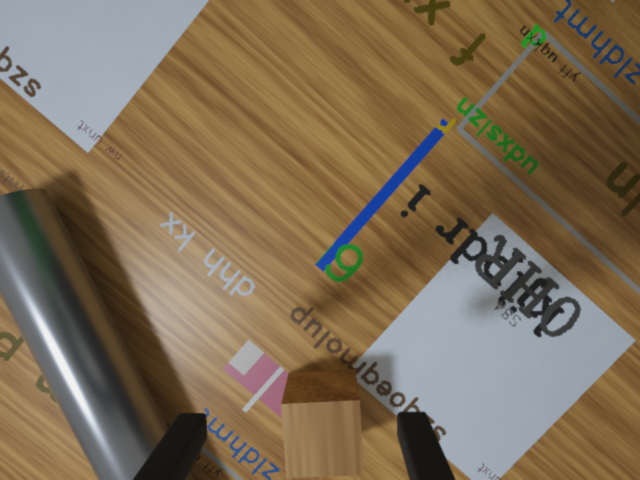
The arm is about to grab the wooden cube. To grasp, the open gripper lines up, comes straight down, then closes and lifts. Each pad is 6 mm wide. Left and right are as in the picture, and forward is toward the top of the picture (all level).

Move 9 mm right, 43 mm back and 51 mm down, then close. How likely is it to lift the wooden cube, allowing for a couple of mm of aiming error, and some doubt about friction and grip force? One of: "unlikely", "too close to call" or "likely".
too close to call

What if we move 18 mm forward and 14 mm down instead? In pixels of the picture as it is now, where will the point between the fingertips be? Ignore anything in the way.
[304, 349]
